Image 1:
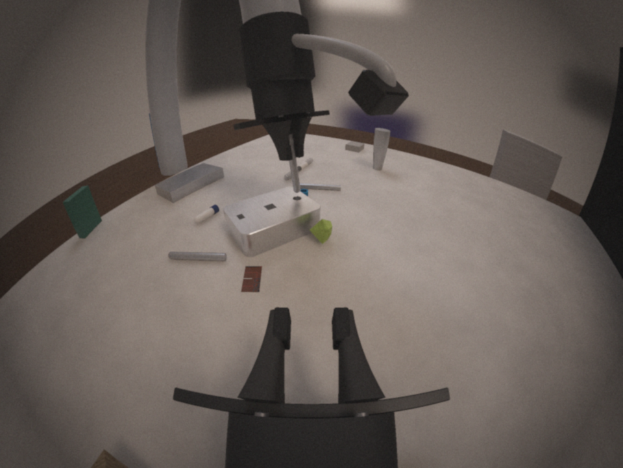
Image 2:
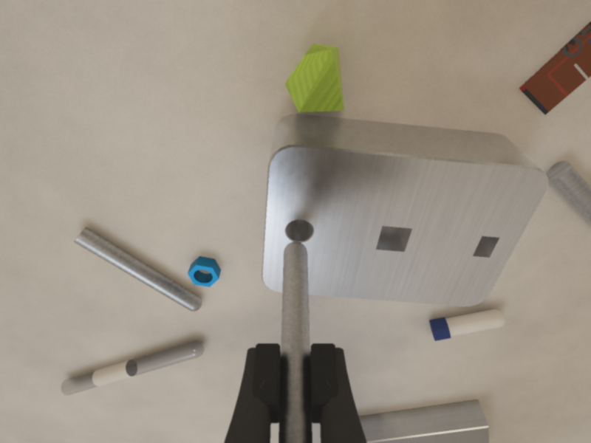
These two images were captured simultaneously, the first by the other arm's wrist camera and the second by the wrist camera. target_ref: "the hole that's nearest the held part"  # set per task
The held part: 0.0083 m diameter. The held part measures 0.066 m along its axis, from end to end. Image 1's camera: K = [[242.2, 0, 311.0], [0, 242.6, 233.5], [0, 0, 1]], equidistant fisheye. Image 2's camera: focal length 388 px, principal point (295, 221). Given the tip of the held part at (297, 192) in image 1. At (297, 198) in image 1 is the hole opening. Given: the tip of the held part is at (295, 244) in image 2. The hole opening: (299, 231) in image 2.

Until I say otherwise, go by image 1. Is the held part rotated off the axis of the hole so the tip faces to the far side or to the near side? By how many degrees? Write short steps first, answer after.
If it were straight, the held part would be seen about 63° from end-on
It's seen about 72° from end-on
Its rear end leans 72 - 63 = 9° to the far side, so its tip points to the near side
Final answer: 9 deg to the near side
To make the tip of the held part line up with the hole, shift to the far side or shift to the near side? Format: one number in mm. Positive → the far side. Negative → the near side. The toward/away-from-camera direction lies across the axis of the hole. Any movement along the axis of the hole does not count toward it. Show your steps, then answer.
Image 1: tip at (297, 192), hole at (297, 198)
Image 2: tip at (295, 244), hole at (299, 231)
Let g be the gap along the axis, d the offset away from image 1's camera, and s the offset to the right in image 1
s ≈ 0.4 mm
In image 1 it looks 6.3 mm out along the axis: 0.88 g + 0.47 d = 6.3
In image 2 it looks -1.4 mm across the axis (right is positive): -0.62 d - 0.79 s = -1.4
Solving: g = 6.2 mm, d = 1.7 mm
Final answer: -1.7
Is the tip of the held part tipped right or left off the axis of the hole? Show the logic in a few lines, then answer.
Tip at (297, 192)
50 mm back along its center line: (291, 149)
If it were straight, that would be at (297, 150)
The difference has a component of 6.3 px left
At about 0.94 px/mm, that's 6.3 / 0.94 = 6.7 mm
Its rear end leans asin(6.7 / 50) = 8° that way, so its tip points right
Final answer: right
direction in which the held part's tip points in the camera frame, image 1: [0.12, 0.87, 0.47]
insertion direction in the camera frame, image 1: [-0.02, 0.80, 0.60]
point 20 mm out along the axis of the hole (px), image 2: (299, 268)
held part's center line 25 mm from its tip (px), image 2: (295, 307)
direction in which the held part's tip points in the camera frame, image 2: [0.00, -0.73, 0.68]
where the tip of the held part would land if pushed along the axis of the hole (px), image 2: (295, 233)
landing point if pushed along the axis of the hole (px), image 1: (297, 197)
